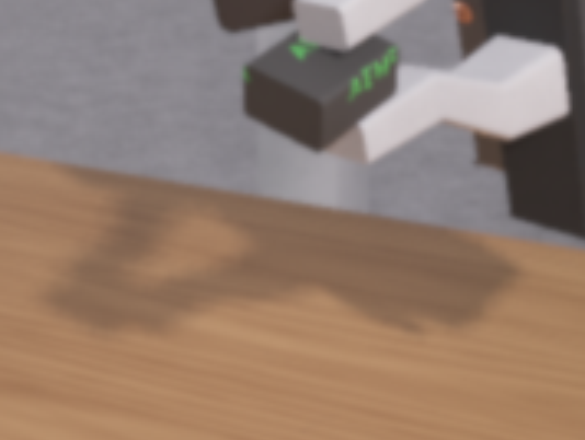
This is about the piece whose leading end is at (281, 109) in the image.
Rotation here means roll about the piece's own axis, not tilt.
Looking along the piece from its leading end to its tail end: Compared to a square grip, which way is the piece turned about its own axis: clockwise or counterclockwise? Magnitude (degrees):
16 degrees clockwise

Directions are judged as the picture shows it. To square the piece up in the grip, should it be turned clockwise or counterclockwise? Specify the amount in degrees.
16 degrees counterclockwise
